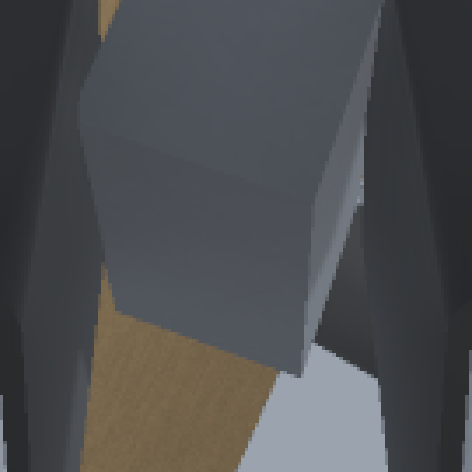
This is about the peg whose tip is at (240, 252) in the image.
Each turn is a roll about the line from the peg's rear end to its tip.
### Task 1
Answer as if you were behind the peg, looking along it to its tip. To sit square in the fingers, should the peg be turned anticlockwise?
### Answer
Yes
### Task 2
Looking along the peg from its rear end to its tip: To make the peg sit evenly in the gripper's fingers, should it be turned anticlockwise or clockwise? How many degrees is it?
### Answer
20 deg anticlockwise
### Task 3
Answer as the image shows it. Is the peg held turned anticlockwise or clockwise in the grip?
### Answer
Clockwise
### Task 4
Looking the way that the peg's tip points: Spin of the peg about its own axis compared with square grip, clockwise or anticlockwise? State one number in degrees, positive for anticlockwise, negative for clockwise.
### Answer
-20
